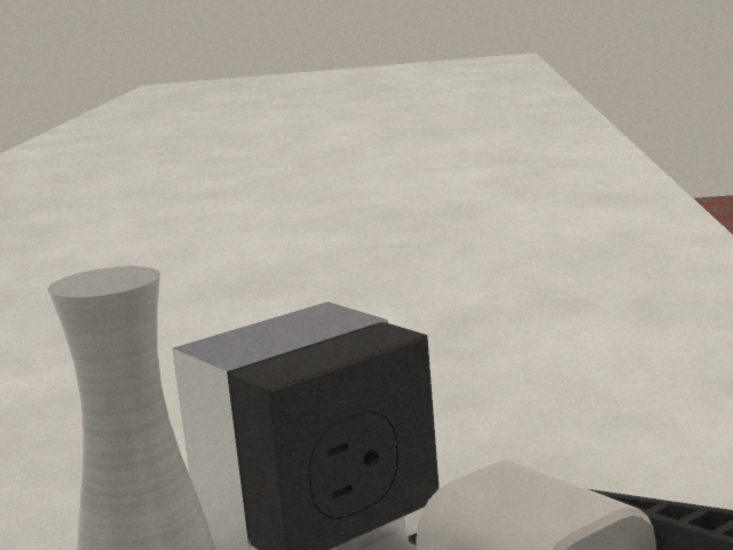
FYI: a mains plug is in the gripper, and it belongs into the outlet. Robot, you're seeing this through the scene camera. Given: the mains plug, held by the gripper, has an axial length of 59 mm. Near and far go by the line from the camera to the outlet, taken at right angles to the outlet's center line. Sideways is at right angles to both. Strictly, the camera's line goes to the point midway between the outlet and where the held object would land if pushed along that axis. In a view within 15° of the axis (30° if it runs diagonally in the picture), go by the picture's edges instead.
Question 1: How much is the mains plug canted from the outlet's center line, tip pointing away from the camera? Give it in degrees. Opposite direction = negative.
2

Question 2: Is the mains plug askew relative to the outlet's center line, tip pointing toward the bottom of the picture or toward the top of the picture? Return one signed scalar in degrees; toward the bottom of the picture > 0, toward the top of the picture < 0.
0

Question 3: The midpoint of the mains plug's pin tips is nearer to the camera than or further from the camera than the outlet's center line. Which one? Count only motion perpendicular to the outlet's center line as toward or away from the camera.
Nearer

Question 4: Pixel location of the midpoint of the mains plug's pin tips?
(430, 504)

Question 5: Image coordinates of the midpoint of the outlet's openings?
(354, 465)

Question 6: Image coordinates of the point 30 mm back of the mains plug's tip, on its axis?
(511, 542)

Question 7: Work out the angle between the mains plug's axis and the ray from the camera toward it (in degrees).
44°

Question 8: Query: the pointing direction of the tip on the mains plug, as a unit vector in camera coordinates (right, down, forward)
[-0.59, -0.14, 0.80]

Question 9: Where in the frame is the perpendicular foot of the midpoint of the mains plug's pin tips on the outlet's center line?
(434, 502)

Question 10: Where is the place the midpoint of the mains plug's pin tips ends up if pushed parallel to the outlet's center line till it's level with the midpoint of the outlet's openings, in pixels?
(350, 466)
